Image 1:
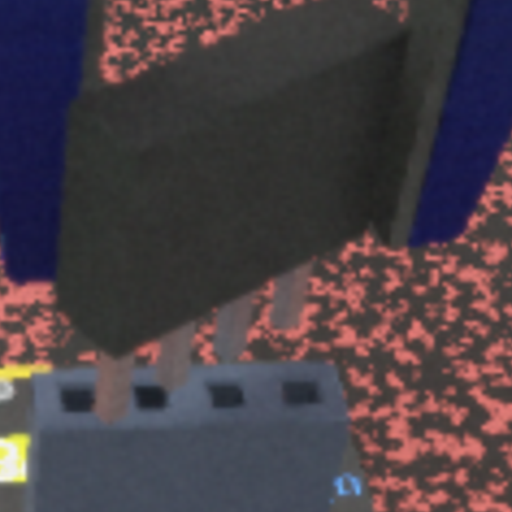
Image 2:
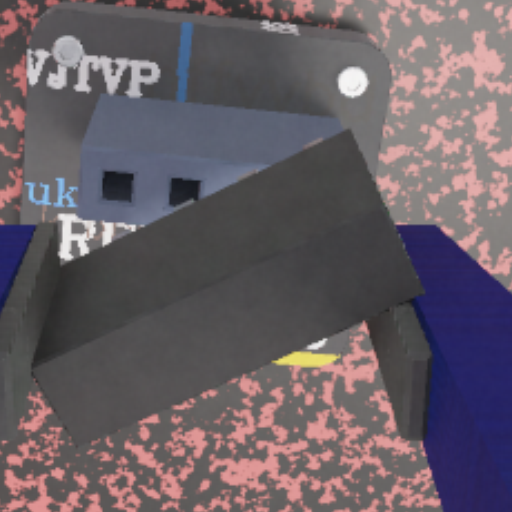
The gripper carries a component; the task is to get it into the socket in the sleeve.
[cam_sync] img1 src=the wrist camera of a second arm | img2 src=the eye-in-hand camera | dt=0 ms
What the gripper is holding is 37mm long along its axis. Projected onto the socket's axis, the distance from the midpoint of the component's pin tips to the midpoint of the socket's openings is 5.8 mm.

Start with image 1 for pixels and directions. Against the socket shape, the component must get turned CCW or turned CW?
CW
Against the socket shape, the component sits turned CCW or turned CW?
CCW
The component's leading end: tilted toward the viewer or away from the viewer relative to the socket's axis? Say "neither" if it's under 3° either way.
neither
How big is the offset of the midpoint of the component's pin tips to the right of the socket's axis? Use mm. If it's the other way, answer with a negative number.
0.6
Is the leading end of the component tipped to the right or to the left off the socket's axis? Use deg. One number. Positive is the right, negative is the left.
0.0
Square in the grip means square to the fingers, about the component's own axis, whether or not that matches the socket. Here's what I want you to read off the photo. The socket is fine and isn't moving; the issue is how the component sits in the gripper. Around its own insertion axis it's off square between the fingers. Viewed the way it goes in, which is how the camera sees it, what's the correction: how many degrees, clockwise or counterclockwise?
26.5 degrees clockwise
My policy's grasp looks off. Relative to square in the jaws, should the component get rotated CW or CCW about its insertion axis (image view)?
CW
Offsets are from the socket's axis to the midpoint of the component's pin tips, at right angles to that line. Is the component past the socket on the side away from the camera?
No
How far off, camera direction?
1.9 mm too close to the camera.
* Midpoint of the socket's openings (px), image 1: (189, 393)
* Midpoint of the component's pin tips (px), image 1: (199, 366)
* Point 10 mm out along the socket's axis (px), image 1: (200, 323)
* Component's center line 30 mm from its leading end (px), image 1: (237, 126)
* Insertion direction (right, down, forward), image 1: [-0.01, 0.71, 0.71]
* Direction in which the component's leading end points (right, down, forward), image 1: [-0.01, 0.71, 0.71]
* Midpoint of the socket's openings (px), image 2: (218, 198)
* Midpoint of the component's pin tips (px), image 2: (219, 197)
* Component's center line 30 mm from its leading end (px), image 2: (222, 300)
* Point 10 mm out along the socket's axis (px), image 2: (218, 225)
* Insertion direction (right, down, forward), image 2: [0.00, -0.37, 0.93]
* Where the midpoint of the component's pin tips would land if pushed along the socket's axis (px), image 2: (219, 182)
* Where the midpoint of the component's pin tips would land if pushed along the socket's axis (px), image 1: (193, 406)
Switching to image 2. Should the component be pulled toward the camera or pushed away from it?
pushed
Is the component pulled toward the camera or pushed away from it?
pulled
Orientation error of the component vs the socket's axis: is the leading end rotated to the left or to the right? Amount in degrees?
0.0°
